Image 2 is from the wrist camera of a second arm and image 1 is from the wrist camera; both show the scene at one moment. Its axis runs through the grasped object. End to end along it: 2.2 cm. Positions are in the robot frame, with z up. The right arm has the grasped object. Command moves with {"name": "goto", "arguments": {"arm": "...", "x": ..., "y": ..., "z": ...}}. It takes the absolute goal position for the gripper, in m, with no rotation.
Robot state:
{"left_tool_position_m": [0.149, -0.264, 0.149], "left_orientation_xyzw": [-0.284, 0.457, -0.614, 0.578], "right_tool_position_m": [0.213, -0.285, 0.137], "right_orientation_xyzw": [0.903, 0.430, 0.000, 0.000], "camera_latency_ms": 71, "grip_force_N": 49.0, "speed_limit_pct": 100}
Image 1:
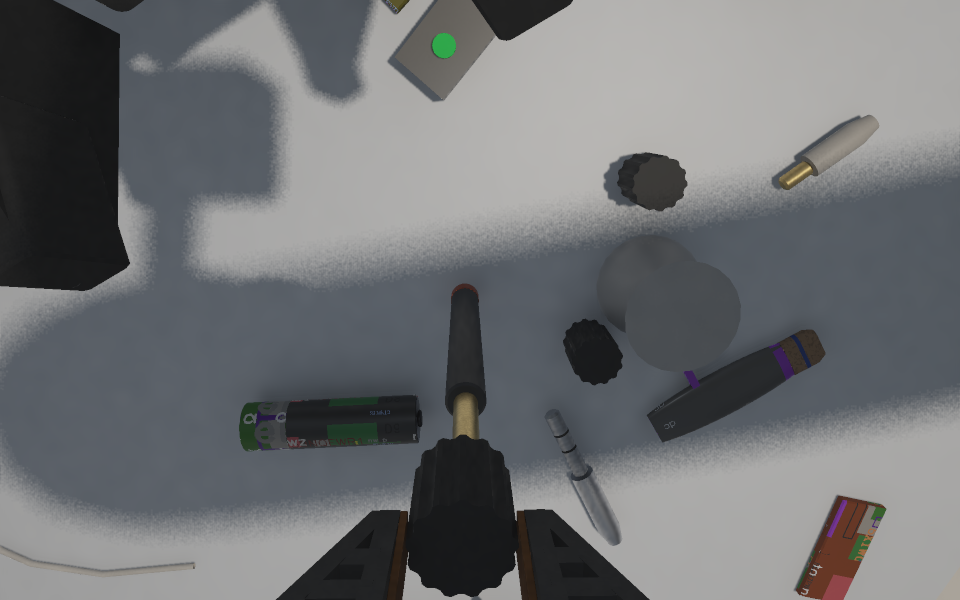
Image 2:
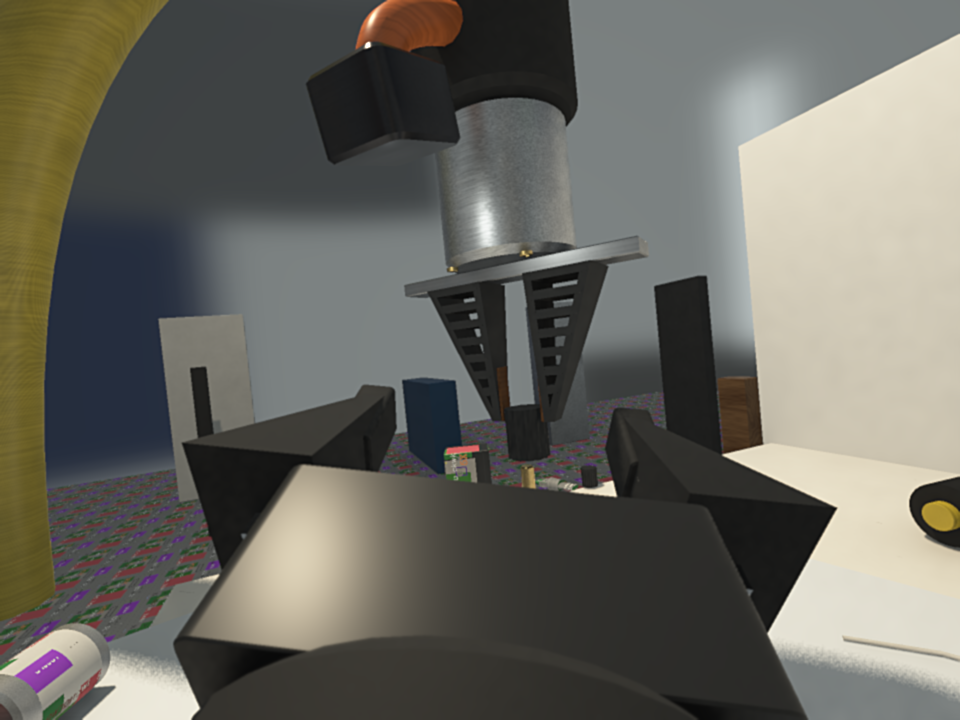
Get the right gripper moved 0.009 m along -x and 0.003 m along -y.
{"name": "goto", "arguments": {"arm": "right", "x": 0.204, "y": -0.288, "z": 0.137}}
